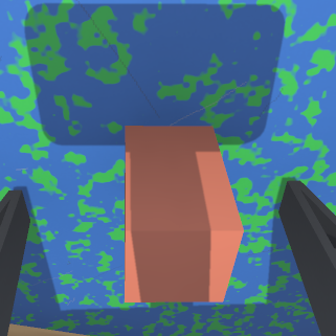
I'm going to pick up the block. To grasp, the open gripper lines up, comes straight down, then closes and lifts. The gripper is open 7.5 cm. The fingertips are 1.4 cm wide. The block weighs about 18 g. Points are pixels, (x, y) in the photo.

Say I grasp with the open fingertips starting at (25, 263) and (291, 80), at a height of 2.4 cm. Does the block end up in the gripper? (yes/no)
no
